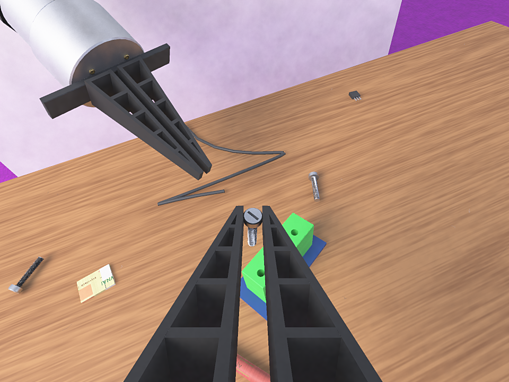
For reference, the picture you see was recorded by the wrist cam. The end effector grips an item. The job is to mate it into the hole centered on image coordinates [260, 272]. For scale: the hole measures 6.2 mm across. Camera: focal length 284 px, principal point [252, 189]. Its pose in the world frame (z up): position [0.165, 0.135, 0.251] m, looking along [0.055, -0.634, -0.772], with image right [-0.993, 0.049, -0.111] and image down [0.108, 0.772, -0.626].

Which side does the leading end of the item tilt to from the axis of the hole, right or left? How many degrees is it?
7 degrees left

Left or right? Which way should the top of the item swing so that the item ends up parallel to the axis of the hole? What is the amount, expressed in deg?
7 degrees left

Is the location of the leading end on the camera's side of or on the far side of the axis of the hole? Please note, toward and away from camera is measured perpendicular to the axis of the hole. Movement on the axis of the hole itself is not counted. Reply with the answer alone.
Far side

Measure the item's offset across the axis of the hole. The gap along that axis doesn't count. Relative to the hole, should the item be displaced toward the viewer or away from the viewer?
Toward the viewer

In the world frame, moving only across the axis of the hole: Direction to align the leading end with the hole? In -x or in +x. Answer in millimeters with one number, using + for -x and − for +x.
2.0

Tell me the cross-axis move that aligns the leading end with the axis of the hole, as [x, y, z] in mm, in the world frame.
[-2.0, 5.0, 0.0]

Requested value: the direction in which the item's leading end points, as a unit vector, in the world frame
[0.12, -0.06, -0.99]

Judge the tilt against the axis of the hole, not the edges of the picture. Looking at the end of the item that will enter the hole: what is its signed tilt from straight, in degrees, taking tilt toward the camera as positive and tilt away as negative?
-5°

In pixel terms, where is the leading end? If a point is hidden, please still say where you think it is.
[252, 242]

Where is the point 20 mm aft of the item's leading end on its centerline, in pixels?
[252, 228]

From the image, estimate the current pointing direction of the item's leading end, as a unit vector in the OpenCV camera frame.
[-0.02, 0.59, 0.81]

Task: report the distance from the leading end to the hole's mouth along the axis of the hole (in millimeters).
40.0

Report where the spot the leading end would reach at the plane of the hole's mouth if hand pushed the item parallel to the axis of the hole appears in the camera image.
[257, 267]
